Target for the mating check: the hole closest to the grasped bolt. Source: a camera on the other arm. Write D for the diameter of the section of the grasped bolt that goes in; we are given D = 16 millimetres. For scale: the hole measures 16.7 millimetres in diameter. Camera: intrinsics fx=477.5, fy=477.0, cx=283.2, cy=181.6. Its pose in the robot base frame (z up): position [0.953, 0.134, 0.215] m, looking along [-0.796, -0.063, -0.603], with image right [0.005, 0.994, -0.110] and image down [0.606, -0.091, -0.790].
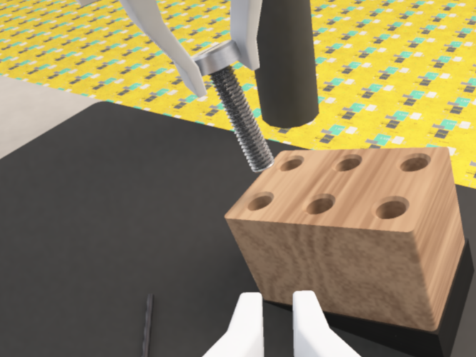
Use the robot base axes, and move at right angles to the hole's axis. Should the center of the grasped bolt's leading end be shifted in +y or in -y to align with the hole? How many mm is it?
9 mm -y
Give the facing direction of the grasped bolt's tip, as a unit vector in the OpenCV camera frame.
[0.38, 0.85, 0.38]
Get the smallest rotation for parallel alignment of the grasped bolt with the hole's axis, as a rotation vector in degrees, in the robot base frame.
[-4, 6, 1]
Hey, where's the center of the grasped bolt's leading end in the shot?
(263, 166)
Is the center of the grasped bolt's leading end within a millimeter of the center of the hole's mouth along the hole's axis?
No
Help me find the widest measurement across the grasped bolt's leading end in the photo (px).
23
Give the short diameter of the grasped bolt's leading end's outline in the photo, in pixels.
7
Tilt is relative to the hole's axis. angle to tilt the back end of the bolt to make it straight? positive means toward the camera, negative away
+7°
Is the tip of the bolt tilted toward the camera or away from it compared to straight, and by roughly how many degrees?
Toward the camera, 7°
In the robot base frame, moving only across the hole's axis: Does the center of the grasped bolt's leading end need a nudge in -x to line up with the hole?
No
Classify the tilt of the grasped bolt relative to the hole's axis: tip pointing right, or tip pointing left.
Right
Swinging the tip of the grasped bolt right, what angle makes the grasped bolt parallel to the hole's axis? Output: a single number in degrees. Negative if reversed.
-3
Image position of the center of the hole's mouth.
(258, 200)
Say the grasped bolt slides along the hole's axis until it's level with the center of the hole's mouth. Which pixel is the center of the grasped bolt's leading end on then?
(272, 188)
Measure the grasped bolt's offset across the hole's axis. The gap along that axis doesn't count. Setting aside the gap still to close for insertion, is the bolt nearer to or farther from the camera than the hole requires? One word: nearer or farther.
farther
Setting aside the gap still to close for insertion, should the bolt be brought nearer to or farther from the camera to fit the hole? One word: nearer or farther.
nearer
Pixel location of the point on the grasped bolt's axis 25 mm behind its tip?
(248, 131)
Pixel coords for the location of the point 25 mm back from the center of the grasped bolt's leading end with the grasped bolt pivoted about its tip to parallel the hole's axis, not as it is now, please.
(250, 132)
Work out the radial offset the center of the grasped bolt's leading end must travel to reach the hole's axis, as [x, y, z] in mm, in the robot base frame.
[10.2, -9.1, -0.8]
